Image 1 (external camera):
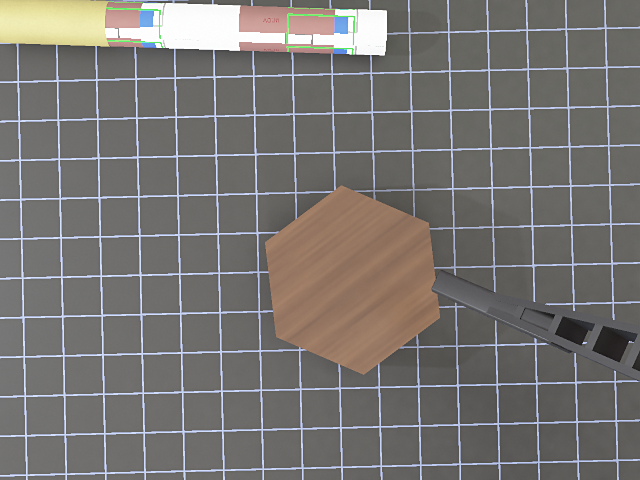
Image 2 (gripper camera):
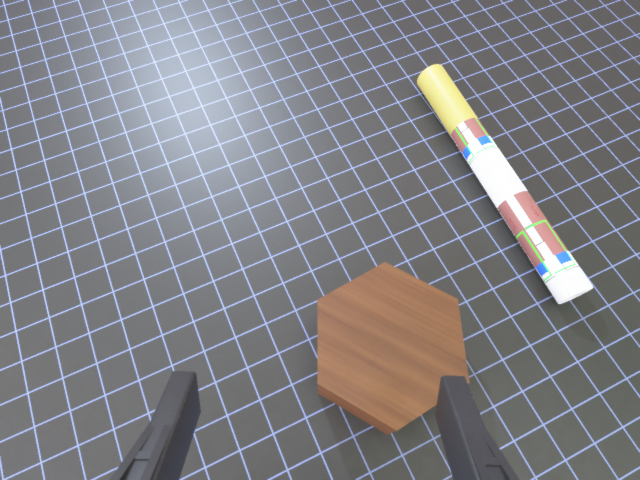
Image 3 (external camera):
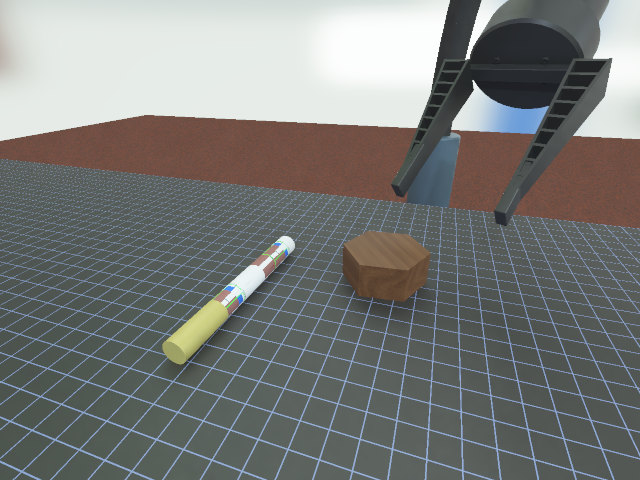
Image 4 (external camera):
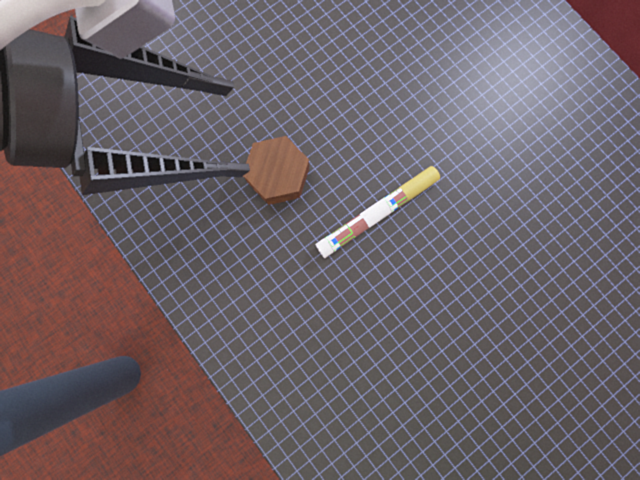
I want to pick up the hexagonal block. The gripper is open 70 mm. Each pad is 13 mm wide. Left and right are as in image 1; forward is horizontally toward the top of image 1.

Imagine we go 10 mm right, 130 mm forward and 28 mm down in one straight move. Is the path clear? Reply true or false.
true
